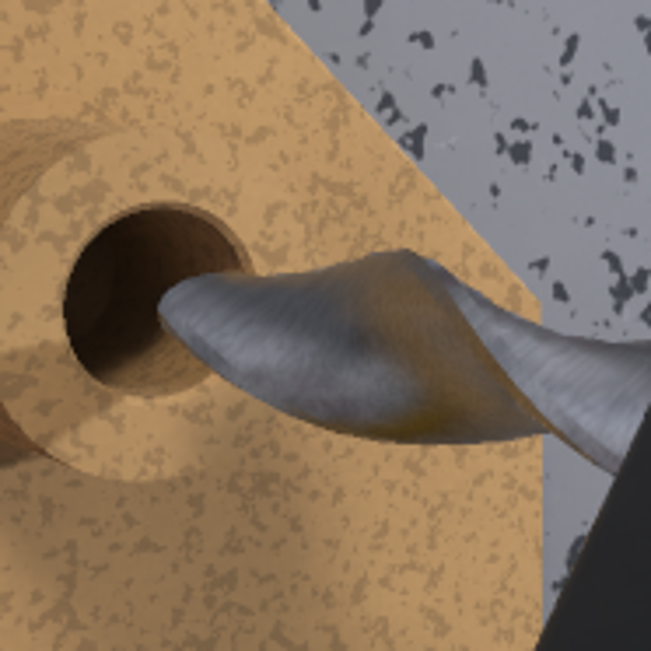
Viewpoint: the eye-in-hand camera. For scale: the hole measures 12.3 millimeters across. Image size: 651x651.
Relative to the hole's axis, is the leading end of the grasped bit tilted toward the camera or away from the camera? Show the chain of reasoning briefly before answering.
If it were straight, the grasped bit would be seen about 27° from end-on
It's seen about 42° from end-on
Its rear end leans 42 - 27 = 15° away from the camera, so its leading end points toward the camera
Answer: toward
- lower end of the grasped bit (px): [231, 312]
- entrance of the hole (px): [161, 303]
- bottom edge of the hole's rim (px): [137, 397]
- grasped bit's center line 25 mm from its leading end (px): [544, 376]
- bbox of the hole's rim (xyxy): [66, 208, 250, 398]
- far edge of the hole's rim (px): [247, 322]
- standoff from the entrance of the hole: 8.8 mm
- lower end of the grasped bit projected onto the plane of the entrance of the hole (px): [169, 298]
